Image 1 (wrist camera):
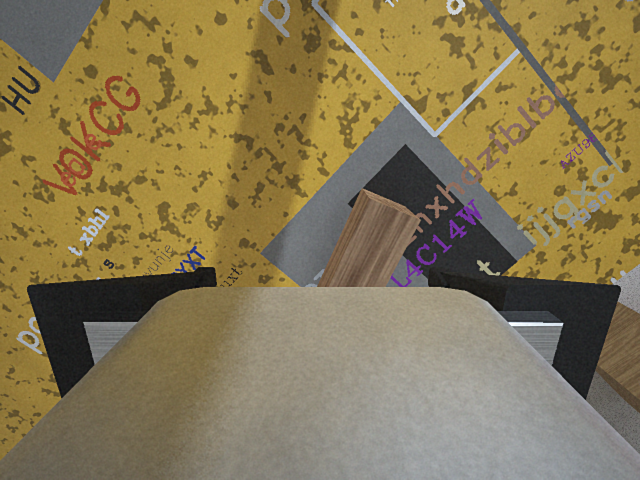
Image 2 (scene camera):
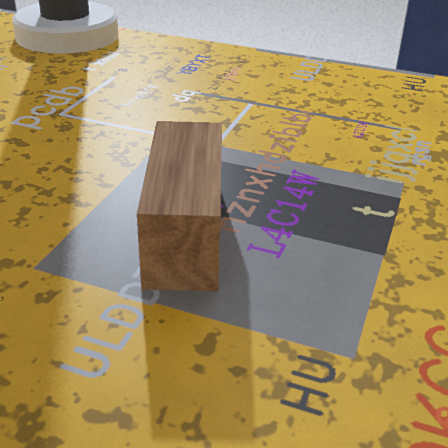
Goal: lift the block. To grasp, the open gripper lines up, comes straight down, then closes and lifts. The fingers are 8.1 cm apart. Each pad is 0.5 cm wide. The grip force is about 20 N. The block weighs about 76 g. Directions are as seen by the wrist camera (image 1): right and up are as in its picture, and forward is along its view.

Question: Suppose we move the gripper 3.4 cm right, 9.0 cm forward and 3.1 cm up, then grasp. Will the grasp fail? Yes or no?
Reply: No
